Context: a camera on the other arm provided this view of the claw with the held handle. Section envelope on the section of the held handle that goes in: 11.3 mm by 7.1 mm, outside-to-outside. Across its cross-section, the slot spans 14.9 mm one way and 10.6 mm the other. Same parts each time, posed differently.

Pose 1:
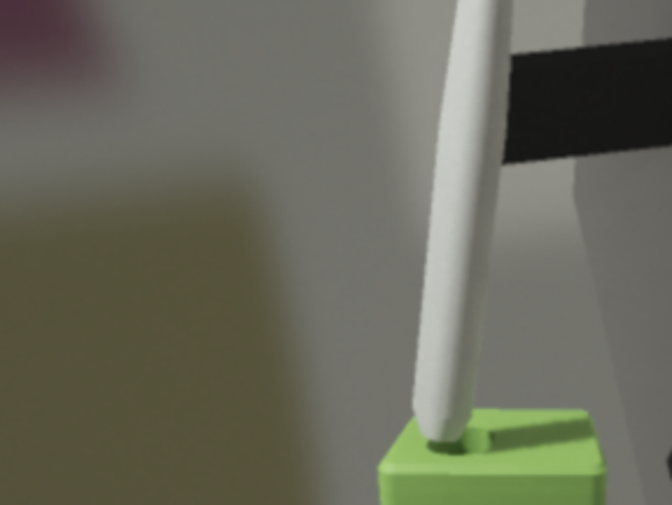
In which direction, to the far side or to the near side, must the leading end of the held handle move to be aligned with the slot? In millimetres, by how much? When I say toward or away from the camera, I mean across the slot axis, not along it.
Far side, 3 mm
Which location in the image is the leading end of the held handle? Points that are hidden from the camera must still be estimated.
[439, 436]

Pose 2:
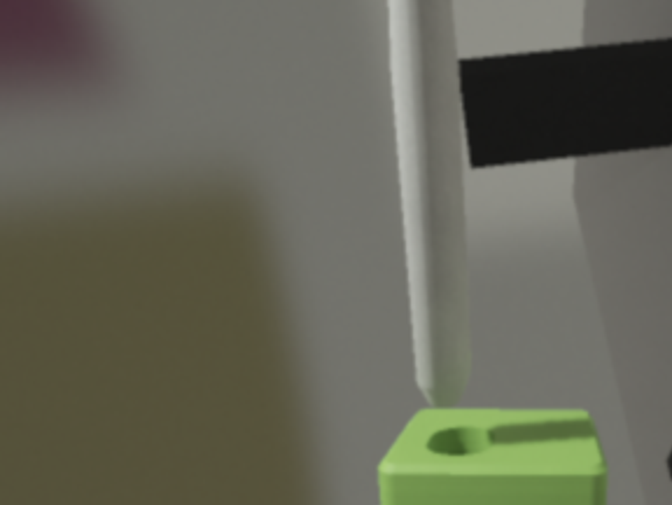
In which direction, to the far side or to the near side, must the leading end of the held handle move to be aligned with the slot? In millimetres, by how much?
0 mm
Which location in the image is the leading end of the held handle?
[446, 399]

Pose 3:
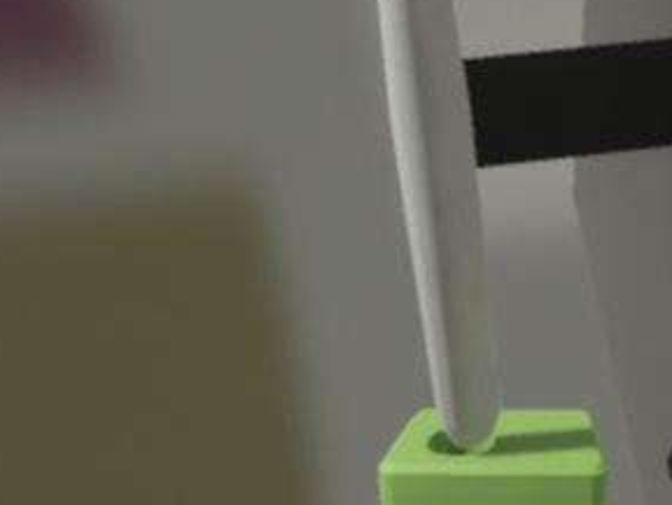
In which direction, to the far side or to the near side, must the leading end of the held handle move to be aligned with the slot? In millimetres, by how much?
Far side, 4 mm
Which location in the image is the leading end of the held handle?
[473, 438]

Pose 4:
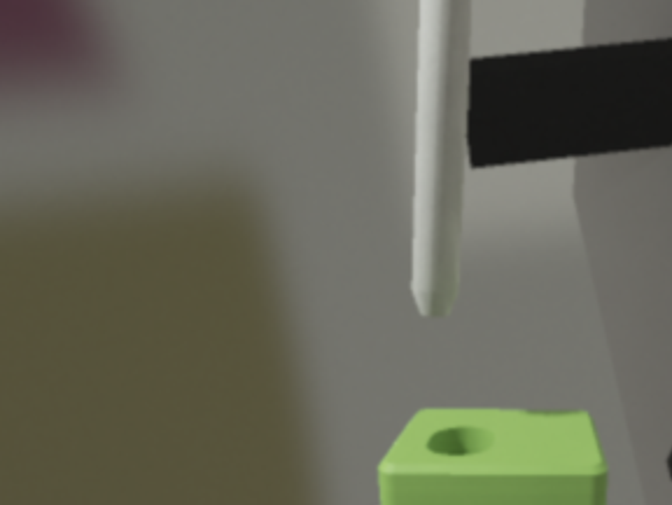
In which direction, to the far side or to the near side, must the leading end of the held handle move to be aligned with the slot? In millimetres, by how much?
Near side, 12 mm
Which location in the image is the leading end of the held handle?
[435, 314]

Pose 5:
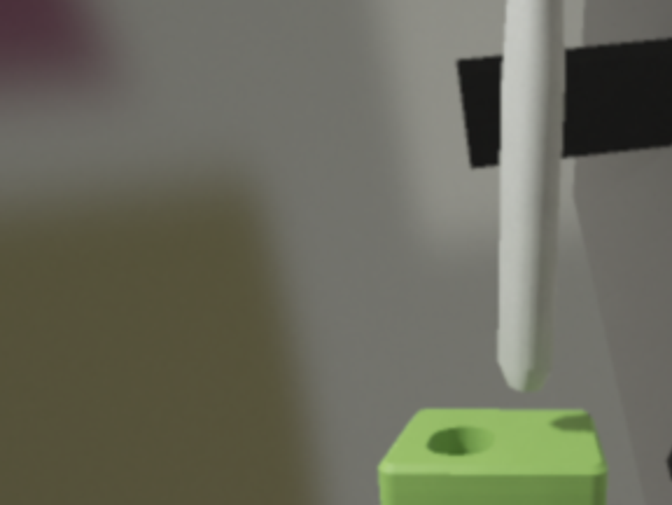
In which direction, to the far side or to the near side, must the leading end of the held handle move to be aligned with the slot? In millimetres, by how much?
Near side, 5 mm
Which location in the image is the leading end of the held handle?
[524, 387]

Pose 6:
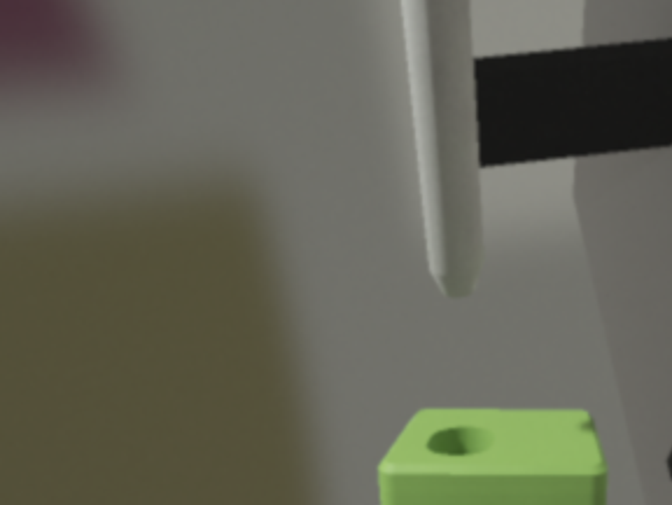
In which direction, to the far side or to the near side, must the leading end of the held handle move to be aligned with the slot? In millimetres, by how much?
0 mm
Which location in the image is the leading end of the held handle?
[459, 289]

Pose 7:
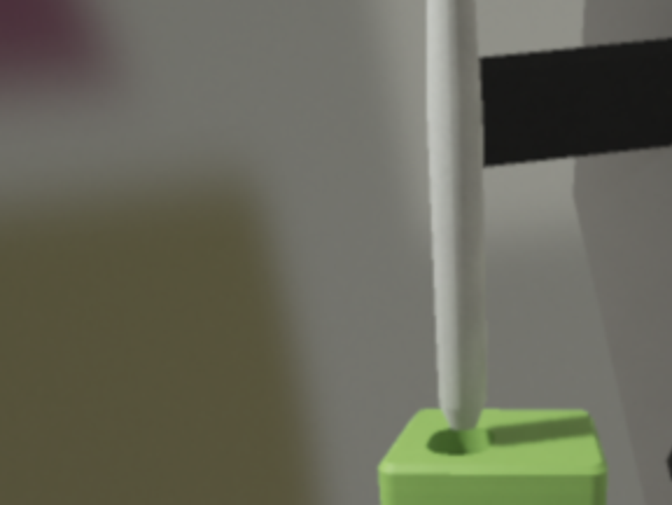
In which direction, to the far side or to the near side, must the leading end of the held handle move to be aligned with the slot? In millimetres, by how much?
0 mm
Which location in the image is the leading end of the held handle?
[464, 423]
